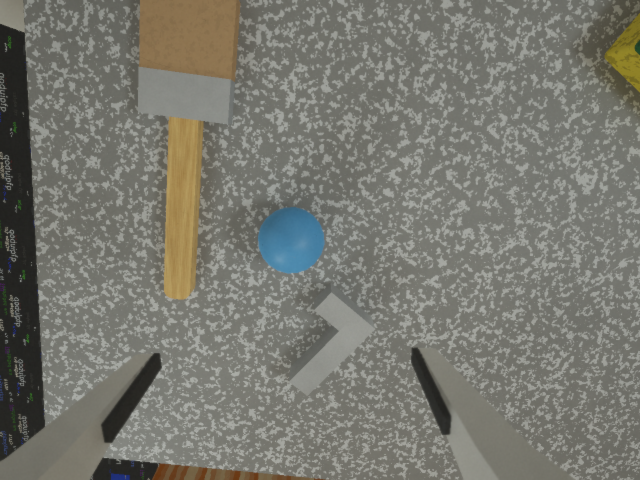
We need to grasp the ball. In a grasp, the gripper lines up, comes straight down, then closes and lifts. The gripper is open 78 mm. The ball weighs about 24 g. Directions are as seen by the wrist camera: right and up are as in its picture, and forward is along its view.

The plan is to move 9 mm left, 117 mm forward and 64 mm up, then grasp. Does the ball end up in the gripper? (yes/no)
no

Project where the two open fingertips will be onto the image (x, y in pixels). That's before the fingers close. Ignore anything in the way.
(224, 196) and (351, 194)

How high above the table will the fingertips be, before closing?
26 mm

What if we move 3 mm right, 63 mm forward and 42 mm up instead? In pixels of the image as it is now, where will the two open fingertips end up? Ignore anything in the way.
(221, 230) and (385, 227)

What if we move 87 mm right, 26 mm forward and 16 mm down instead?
(418, 380) and (622, 375)

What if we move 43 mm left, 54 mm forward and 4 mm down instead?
(114, 332) and (288, 329)
